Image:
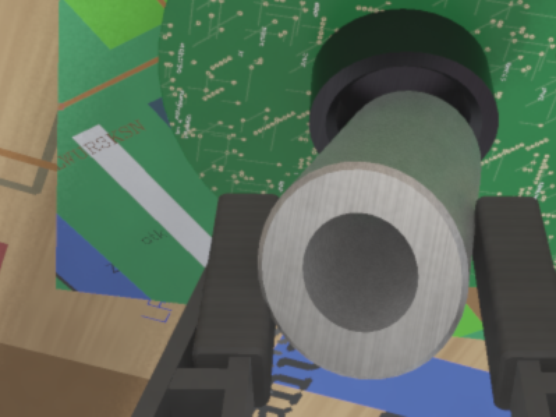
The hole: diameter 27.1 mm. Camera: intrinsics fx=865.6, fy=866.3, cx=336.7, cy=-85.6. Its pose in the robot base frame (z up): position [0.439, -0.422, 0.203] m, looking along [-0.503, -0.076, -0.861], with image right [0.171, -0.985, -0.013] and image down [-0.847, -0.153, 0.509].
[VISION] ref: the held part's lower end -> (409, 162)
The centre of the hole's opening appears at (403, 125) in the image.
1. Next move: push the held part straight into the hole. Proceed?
Not yet. Swing the held part's tail end 7 deg right and 34 deg farther from the camera, pivoting on its leading end. Shift the held part 1 mm left and 5 mm farther from the camera. Then slide it straight in.
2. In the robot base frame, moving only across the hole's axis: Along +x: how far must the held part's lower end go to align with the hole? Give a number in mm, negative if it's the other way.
-5
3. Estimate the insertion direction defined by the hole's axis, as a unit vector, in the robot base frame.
[0.00, 0.00, -1.00]
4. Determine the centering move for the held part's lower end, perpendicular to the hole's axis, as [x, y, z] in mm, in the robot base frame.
[-5.3, -0.8, 0.0]
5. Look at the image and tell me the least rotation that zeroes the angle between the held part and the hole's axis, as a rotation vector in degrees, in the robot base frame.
[16, -30, 0]
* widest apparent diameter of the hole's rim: 136 px
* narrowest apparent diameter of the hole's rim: 100 px
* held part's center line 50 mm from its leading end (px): (366, 258)
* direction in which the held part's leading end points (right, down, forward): [0.19, 0.04, 0.98]
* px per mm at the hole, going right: 5.0
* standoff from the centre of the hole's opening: 15 mm
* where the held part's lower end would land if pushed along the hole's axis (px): (405, 105)
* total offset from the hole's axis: 5 mm
